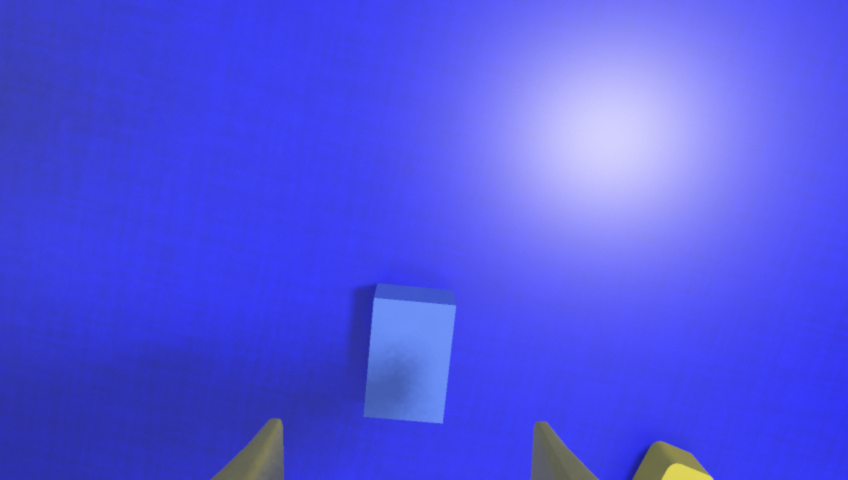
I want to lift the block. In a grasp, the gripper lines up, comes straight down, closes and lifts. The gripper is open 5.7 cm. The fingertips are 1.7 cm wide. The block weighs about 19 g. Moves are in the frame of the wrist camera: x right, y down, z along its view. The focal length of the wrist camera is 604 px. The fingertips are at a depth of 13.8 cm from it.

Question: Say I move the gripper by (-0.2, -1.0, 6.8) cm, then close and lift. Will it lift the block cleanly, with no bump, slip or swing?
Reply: Yes

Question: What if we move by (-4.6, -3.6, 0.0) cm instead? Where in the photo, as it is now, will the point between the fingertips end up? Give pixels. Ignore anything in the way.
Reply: (208, 294)

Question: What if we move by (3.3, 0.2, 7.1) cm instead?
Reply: (509, 387)
